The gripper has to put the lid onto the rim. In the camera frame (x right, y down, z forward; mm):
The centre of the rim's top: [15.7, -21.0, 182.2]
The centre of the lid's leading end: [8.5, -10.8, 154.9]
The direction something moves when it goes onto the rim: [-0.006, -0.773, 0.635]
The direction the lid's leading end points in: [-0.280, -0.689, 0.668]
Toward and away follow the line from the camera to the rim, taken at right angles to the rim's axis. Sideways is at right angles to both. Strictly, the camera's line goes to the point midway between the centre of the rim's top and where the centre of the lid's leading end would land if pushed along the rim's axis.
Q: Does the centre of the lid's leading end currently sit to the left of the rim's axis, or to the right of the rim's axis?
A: Left
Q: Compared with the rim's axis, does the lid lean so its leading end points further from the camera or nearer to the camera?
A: Further
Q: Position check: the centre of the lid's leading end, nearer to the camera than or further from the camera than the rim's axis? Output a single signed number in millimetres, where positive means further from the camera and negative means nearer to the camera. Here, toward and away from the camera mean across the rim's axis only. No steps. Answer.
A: -15.4
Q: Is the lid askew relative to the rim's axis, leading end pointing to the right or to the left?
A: Left
